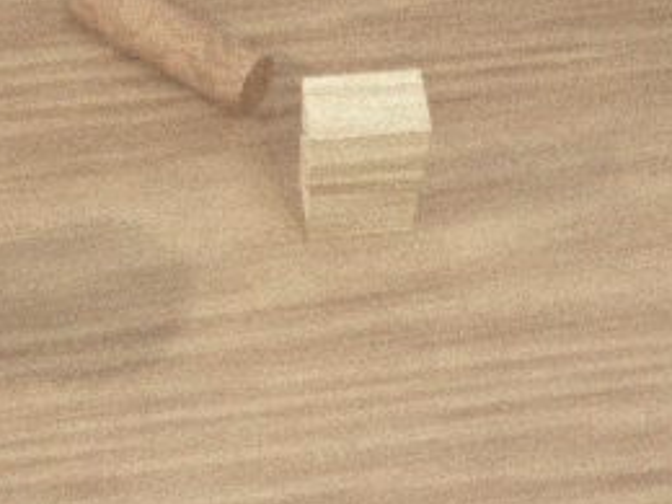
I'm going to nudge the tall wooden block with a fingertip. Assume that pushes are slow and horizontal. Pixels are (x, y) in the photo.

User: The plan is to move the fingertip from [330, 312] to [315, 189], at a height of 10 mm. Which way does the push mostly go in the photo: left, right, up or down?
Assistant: up

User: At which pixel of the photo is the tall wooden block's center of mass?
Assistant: [360, 158]

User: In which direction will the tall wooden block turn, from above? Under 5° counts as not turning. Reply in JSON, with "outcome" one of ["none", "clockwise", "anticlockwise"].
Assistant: {"outcome": "clockwise"}
